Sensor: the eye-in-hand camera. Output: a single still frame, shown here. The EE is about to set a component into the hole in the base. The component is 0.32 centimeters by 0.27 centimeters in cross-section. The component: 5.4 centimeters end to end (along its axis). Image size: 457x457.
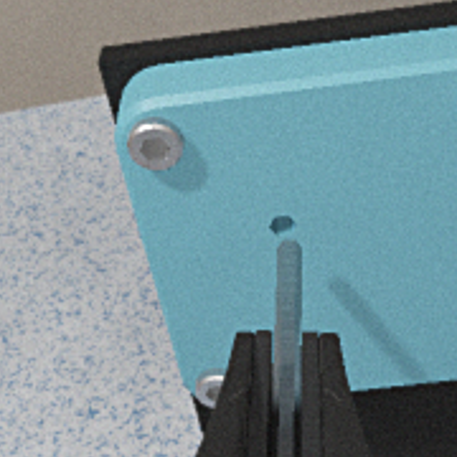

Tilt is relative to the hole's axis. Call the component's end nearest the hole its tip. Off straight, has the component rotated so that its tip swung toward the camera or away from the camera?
Away from the camera
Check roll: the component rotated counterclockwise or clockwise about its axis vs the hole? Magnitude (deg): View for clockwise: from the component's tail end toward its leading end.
Hard to tell from this view: probably between 34.0° clockwise and 3.0° clockwise. I'd look again from closer, or from another side.
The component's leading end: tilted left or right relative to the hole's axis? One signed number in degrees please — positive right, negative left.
1.5
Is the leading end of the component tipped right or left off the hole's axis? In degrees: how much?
Right, 1.5°
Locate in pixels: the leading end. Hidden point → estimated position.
(289, 247)
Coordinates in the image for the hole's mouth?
(282, 225)
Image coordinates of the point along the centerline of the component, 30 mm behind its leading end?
(286, 410)
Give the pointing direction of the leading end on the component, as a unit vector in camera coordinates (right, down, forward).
[0.00, -0.63, 0.78]
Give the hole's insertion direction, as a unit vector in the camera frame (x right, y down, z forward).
[-0.03, -0.65, 0.76]
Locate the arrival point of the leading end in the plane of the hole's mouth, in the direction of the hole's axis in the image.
(289, 228)
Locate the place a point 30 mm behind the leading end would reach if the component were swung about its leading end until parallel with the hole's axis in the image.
(293, 415)
